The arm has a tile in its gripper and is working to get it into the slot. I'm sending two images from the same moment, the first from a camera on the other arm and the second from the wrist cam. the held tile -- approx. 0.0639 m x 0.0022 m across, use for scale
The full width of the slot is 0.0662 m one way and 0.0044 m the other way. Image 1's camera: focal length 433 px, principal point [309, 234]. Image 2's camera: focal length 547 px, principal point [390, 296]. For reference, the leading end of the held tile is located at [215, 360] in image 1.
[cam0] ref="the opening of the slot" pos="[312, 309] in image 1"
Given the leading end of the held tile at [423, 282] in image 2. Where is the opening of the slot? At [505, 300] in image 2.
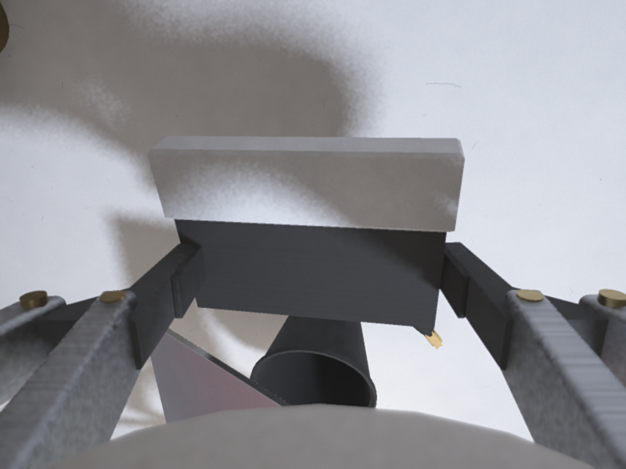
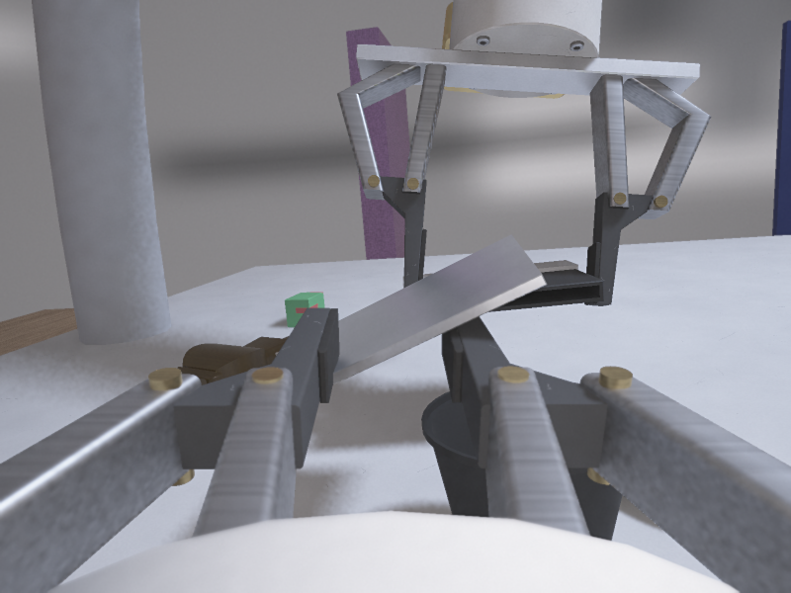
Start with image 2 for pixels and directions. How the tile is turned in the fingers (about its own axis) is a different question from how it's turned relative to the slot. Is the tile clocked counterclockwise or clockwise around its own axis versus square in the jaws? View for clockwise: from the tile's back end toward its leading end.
Counterclockwise

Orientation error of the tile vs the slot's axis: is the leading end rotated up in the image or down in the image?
Up

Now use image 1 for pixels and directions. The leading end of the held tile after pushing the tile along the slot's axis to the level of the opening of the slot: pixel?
[206, 328]

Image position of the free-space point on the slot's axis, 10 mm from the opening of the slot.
[314, 333]

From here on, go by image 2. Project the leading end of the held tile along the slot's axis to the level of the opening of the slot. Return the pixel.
[421, 276]

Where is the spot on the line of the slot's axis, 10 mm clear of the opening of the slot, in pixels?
[510, 305]

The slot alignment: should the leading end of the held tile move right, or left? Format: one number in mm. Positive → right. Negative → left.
+30

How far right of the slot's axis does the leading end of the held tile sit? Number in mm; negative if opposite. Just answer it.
-30

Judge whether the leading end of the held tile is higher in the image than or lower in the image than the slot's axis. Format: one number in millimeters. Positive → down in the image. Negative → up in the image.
-9

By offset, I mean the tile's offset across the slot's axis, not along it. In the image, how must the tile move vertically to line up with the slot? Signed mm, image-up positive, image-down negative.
-9 mm

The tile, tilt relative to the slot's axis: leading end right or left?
Right

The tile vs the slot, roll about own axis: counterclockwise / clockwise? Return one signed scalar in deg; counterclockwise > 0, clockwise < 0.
+22.0

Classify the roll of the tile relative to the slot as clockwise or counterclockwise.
Counterclockwise

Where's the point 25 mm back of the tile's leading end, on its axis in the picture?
[415, 297]

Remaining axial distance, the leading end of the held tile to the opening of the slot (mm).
13 mm

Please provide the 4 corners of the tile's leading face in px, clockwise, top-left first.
[340, 319], [509, 235], [512, 241], [343, 325]

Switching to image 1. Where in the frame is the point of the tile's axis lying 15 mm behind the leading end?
[218, 390]
